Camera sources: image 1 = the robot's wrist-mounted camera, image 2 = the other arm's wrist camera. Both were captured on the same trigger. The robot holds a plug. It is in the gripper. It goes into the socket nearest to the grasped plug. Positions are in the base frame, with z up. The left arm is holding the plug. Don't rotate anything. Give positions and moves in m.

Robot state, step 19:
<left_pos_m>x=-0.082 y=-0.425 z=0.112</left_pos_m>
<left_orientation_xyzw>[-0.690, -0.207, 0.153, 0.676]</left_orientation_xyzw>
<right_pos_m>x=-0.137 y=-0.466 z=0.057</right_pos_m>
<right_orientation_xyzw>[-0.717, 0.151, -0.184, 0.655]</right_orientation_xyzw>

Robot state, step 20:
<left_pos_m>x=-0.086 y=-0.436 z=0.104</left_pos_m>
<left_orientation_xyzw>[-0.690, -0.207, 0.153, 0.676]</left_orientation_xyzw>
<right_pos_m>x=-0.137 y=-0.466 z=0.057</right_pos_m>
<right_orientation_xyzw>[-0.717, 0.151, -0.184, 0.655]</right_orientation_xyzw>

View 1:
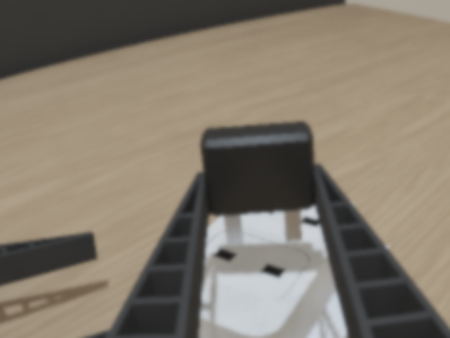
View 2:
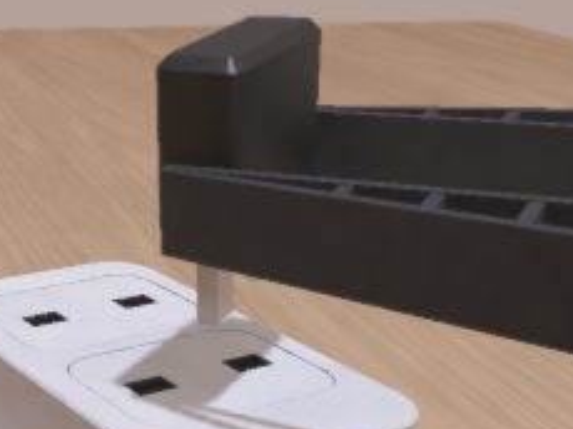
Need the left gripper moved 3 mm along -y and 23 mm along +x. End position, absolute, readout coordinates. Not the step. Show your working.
Now at x=-0.086 y=-0.436 z=0.104
Move by x=0.023 y=-0.003 z=0.000
x: -0.086 + 0.023 = -0.063
y: -0.436 - 0.003 = -0.439
z: 0.104 + 0.000 = 0.104
=> x=-0.063 y=-0.439 z=0.104
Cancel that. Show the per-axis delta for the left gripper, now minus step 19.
x=-0.004 y=-0.011 z=-0.008
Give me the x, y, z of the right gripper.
x=-0.137 y=-0.466 z=0.057
